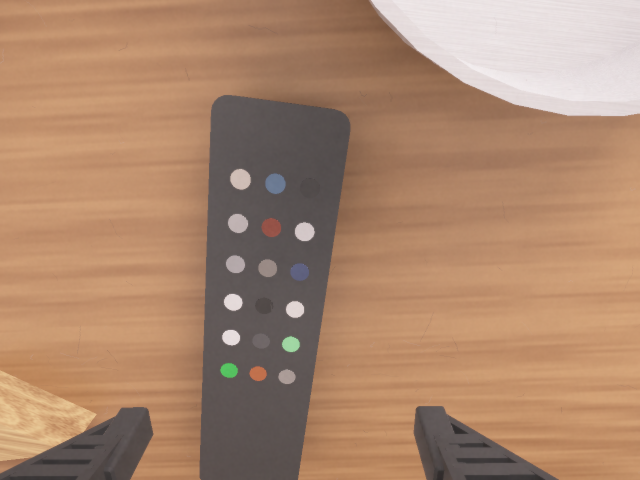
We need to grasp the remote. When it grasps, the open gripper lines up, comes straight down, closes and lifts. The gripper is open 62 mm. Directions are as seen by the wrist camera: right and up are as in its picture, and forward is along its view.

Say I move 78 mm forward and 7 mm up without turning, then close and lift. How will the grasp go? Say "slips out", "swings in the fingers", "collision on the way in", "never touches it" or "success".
collision on the way in

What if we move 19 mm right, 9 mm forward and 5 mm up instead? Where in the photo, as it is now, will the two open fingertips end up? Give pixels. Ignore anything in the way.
(240, 385) and (480, 384)

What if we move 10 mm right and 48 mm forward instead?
(238, 358) and (409, 357)
